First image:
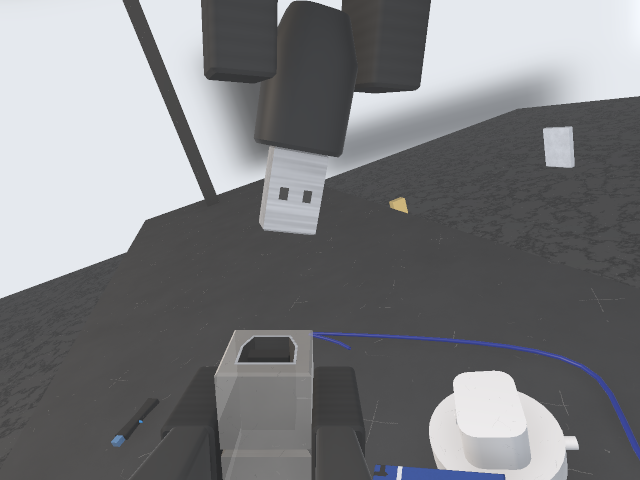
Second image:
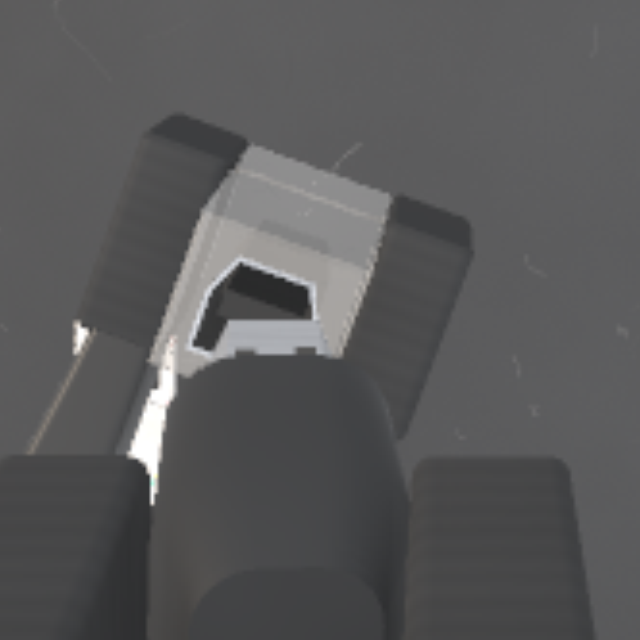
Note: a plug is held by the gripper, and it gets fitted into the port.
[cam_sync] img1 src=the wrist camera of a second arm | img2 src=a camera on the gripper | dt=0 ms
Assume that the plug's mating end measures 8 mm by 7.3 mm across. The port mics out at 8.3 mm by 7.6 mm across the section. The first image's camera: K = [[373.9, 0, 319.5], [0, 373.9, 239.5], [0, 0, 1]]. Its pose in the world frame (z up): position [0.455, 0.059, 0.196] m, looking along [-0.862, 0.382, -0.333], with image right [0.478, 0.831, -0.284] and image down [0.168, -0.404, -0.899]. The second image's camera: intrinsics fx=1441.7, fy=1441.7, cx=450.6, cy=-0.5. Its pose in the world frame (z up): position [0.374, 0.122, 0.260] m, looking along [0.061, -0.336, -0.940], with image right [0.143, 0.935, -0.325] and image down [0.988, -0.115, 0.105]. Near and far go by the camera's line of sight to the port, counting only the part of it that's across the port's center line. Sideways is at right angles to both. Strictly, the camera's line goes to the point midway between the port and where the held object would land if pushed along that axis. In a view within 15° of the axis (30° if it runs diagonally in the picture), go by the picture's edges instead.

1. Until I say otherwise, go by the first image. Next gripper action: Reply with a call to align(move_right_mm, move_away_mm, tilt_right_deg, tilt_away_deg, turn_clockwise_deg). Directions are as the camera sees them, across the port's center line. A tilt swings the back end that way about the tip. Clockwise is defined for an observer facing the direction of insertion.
align(-3.1, -4.1, -10, 0, 17)
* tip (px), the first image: (284, 227)
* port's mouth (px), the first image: (268, 348)
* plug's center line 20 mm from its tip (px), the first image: (305, 93)
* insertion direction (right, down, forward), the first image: [0.00, 0.97, 0.26]
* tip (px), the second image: (271, 373)
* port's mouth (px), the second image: (258, 319)
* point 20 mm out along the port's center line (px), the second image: (207, 429)
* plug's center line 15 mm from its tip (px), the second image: (277, 488)
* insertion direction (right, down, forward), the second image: [0.03, -0.13, 0.99]
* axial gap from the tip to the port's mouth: 18.8 mm
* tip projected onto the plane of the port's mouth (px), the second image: (309, 278)
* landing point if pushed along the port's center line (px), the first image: (287, 334)
